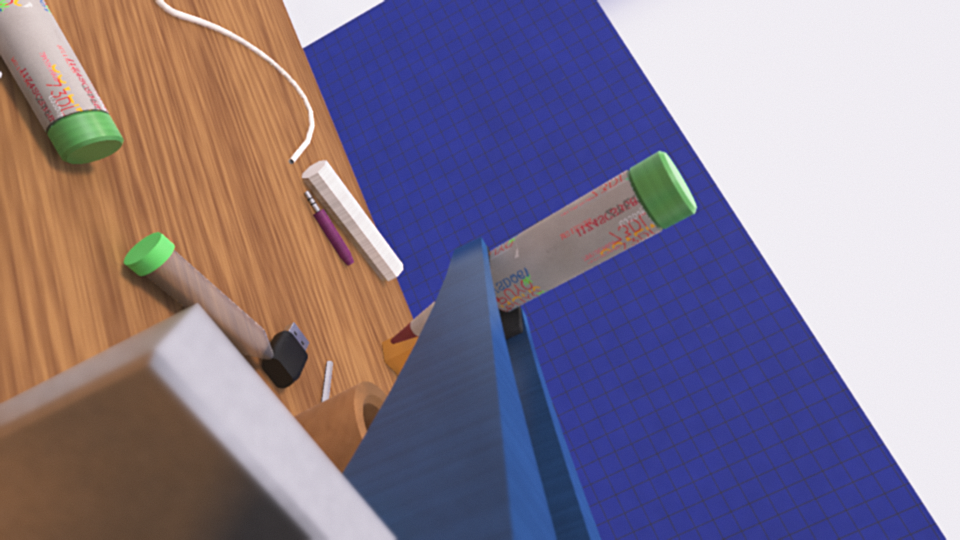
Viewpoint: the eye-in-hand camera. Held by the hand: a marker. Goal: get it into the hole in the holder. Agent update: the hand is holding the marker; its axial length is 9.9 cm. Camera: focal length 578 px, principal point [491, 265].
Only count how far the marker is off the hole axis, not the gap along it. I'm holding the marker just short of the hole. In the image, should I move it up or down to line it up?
down

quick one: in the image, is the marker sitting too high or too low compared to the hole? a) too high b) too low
a

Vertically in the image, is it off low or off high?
High

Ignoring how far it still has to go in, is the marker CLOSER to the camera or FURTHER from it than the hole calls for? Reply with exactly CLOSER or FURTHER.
FURTHER

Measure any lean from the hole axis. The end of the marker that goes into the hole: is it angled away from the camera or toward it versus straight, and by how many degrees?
Away from the camera, 18°

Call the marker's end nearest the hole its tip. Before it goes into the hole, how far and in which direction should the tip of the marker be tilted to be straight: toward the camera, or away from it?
18° toward the camera
